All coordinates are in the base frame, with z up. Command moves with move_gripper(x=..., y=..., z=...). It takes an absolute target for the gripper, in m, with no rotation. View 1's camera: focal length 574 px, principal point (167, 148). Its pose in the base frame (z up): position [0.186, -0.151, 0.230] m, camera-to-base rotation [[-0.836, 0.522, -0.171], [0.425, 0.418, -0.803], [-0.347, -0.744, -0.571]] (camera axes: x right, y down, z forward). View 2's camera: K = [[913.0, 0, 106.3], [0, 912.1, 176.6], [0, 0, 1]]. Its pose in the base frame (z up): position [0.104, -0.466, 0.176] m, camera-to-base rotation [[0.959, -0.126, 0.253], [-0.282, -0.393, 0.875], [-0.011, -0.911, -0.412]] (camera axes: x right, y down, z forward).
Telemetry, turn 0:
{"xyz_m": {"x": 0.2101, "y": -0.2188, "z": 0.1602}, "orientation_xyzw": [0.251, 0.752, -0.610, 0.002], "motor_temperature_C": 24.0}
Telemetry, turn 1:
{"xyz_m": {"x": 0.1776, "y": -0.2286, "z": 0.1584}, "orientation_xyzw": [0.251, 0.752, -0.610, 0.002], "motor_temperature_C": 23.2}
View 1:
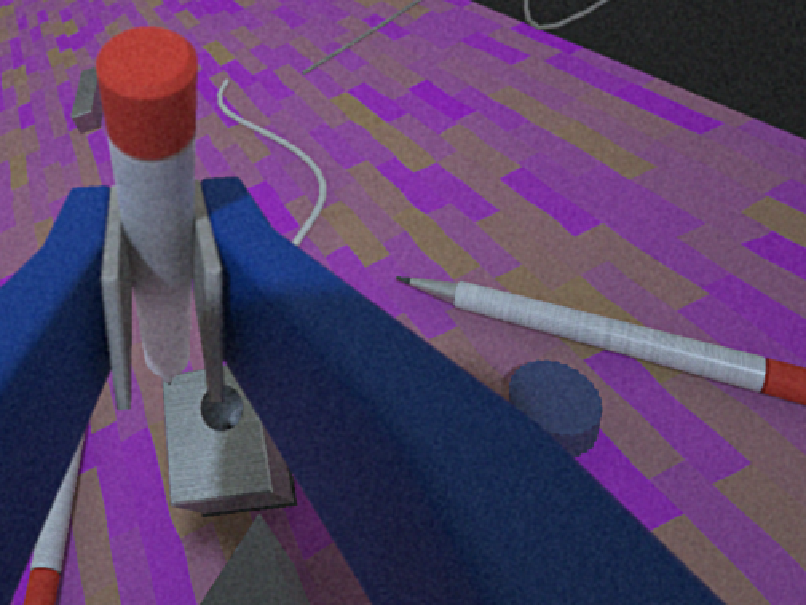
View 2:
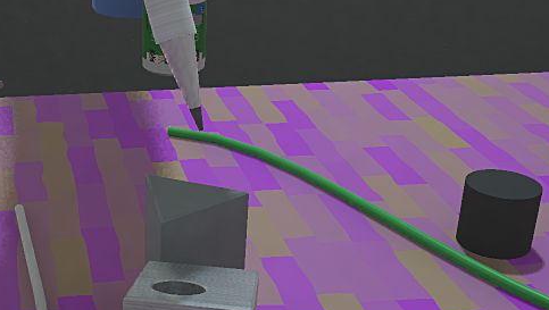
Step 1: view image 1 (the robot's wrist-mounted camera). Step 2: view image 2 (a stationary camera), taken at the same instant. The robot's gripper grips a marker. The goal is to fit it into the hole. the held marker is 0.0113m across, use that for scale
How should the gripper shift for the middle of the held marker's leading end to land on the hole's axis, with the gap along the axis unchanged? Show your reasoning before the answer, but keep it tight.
Now at {"x": 0.1776, "y": -0.2286, "z": 0.1584}
Move by {"x": -0.0037, "y": 0.0004, "z": 0.0004}
x: 0.1776 - 0.0037 = 0.1739
y: -0.2286 + 0.0004 = -0.2282
z: 0.1584 + 0.0004 = 0.1588
Answer: move_gripper(x=0.1739, y=-0.2282, z=0.1588)

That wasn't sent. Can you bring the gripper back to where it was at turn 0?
move_gripper(x=0.2101, y=-0.2188, z=0.1602)

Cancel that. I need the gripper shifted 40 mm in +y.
move_gripper(x=0.1776, y=-0.1886, z=0.1584)
